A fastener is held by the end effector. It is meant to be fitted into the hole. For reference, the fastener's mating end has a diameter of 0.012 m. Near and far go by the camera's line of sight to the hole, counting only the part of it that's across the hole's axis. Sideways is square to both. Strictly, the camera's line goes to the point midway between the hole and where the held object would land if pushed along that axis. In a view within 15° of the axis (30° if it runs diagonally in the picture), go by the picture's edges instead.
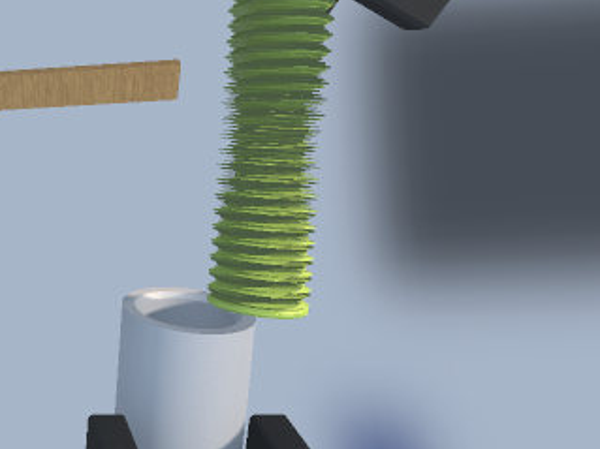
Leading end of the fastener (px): (256, 307)
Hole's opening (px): (187, 308)
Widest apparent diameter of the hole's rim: 96 px
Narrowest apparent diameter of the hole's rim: 31 px
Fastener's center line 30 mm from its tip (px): (276, 63)
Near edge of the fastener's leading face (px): (257, 317)
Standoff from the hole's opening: 5 mm
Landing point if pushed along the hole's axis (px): (252, 344)

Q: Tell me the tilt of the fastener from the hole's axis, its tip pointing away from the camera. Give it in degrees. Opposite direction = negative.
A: -8

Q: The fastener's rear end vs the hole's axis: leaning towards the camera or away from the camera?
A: Away

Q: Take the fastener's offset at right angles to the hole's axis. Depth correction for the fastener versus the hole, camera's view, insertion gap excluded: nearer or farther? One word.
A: farther

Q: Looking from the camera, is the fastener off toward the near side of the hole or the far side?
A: Near side
